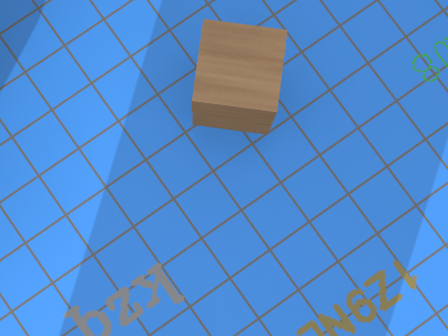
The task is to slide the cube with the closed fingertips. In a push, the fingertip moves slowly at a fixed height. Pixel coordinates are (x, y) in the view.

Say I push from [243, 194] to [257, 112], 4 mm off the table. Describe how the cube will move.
It slides, and turns counterclockwise by about 20° (seen from above).
